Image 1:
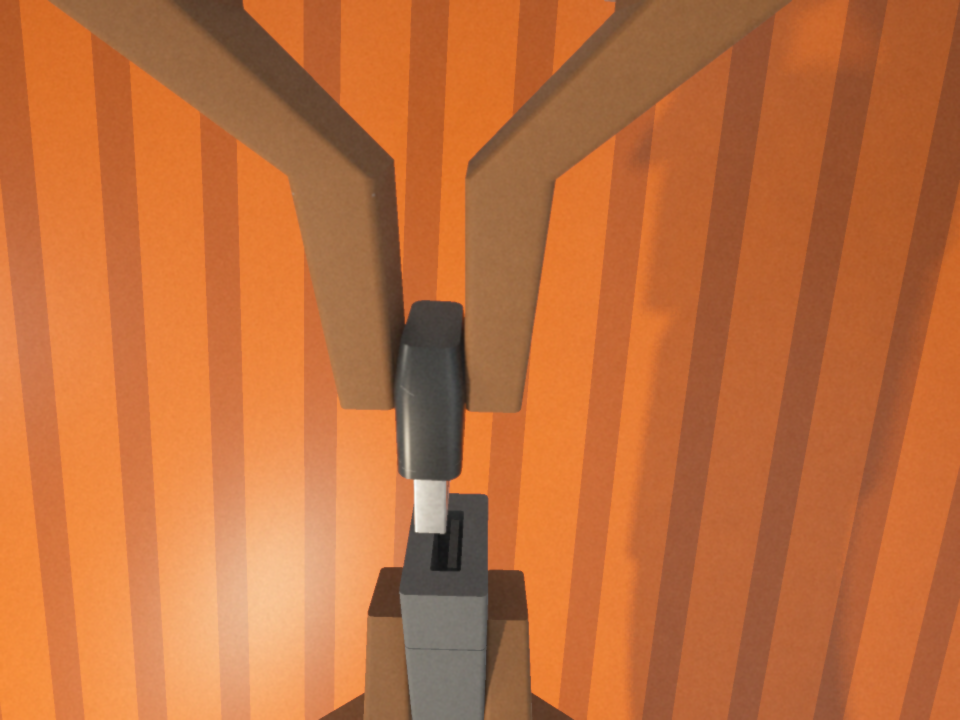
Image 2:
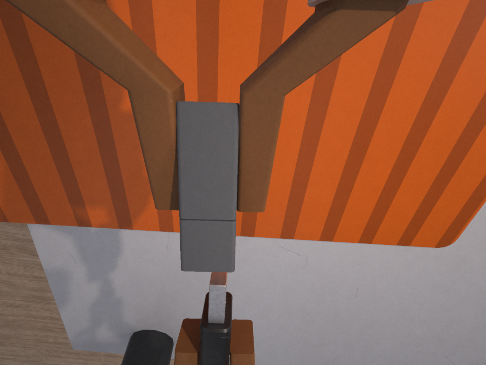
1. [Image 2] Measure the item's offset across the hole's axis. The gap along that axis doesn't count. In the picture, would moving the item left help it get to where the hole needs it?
Yes
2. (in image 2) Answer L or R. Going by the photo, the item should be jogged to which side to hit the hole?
L
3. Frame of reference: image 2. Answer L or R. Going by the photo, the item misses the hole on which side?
R
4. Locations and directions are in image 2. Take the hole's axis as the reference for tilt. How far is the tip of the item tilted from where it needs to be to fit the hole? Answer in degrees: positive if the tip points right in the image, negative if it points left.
+1.9°
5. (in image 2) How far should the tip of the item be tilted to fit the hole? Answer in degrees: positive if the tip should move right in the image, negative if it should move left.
-1.9°
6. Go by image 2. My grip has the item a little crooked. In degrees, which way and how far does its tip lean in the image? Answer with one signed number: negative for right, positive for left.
-1.9°
